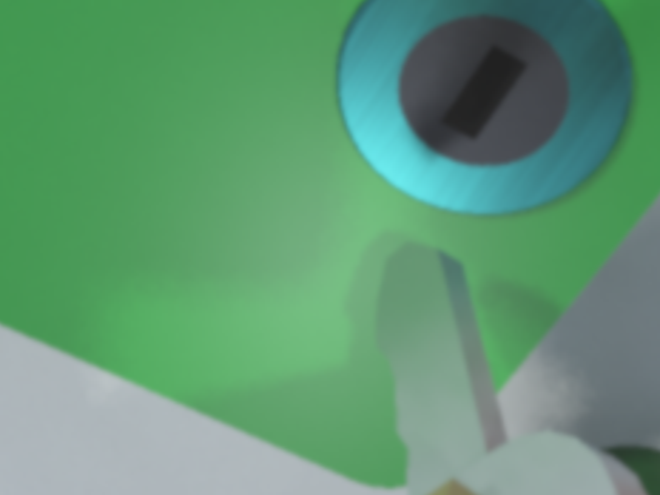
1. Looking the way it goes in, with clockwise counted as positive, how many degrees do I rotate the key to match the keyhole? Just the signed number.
-14
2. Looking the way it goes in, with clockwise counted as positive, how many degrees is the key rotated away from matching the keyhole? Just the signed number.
+14
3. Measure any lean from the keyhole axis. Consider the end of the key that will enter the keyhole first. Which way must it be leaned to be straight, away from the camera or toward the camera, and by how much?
Away from the camera, 9°
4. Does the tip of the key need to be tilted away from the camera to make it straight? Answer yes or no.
yes
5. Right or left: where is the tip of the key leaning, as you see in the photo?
left
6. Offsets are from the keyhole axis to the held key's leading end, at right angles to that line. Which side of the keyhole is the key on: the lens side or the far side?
the far side
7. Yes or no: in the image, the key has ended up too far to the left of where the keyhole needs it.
Yes
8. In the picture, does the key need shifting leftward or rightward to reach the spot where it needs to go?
It needs shifting rightward.
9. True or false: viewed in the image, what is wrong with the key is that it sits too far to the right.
False
